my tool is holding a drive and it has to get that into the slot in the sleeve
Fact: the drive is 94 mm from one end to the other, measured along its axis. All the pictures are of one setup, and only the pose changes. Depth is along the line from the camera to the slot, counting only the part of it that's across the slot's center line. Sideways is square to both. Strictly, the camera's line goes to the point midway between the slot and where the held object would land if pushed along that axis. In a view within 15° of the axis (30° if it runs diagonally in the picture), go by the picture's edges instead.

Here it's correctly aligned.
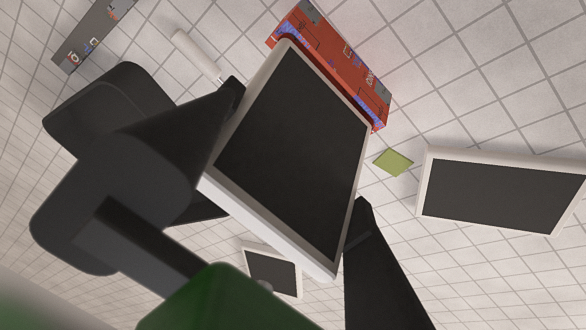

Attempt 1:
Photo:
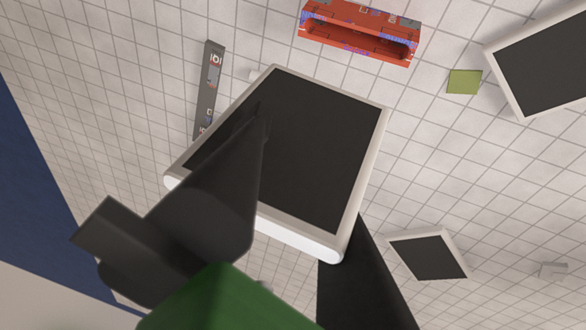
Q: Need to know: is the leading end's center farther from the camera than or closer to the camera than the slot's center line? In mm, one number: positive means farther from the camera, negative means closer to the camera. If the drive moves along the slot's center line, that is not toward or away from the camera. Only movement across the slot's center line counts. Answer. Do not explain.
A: 0

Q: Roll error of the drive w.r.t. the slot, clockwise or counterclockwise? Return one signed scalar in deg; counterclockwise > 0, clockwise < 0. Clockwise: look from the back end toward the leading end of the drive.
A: -2

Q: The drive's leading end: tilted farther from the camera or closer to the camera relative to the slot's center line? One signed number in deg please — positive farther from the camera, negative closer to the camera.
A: 3

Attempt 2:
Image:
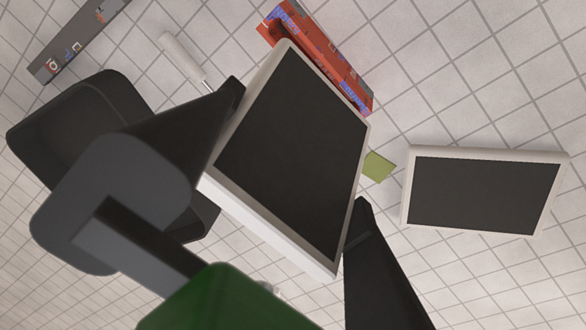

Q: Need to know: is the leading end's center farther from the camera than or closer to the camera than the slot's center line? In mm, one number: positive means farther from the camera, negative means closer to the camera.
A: 1

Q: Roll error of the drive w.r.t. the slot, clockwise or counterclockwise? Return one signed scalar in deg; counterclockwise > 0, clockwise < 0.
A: 0

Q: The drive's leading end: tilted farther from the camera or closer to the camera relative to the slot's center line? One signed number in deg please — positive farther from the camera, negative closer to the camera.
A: -13

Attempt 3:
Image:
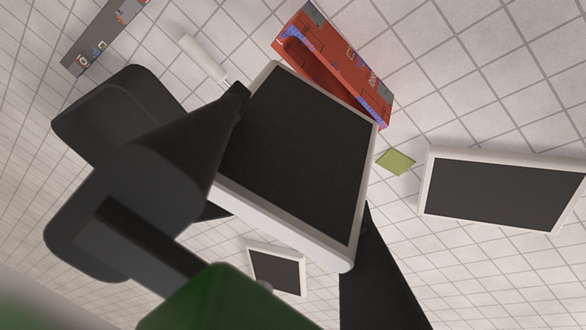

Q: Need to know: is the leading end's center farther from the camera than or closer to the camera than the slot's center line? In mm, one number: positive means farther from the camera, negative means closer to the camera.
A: 3

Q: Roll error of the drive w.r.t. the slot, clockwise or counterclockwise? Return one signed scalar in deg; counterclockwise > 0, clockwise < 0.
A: 17

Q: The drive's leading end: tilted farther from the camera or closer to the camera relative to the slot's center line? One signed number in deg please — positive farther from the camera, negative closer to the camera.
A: 7

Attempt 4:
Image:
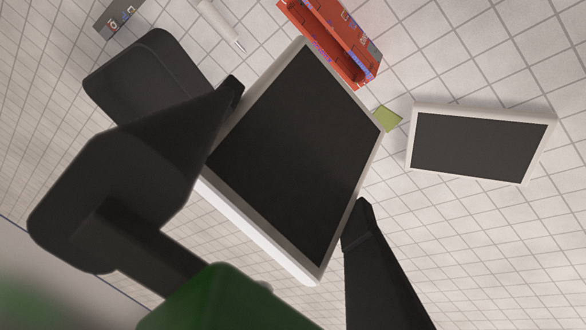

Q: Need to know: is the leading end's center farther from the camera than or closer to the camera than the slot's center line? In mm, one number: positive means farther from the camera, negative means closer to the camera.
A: -12

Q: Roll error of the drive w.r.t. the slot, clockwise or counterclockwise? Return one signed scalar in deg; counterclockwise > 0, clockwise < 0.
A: 0

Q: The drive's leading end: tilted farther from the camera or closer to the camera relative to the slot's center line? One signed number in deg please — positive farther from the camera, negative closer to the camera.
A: -4

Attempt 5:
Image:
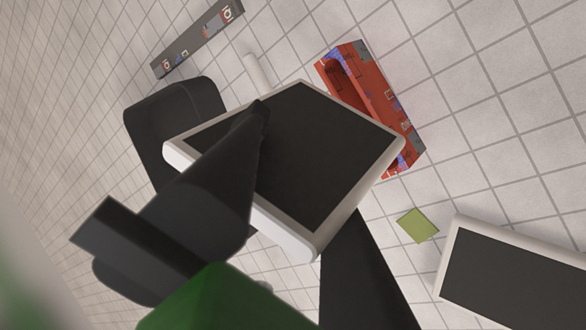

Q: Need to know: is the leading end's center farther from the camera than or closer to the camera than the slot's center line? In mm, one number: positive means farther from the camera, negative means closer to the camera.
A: 0

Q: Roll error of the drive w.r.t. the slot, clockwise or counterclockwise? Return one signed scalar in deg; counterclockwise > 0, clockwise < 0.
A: 31

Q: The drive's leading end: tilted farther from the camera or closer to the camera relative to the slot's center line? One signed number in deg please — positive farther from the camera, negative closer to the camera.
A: 1
